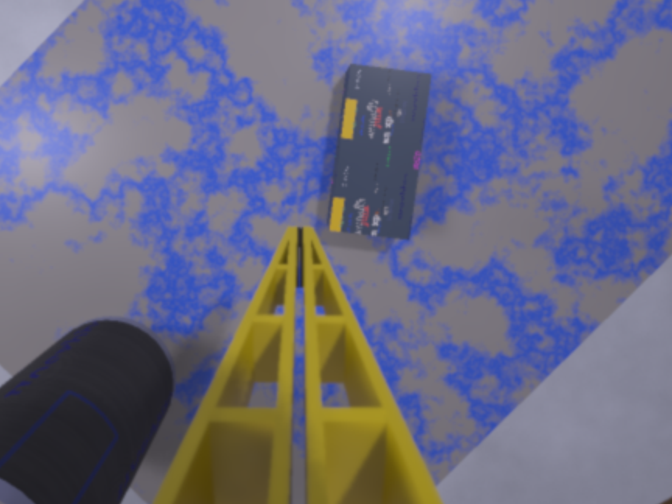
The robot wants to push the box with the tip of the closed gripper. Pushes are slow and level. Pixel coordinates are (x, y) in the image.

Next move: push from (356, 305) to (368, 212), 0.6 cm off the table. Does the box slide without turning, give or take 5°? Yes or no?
Yes

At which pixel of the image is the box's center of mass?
(376, 152)

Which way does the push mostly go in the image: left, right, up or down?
up
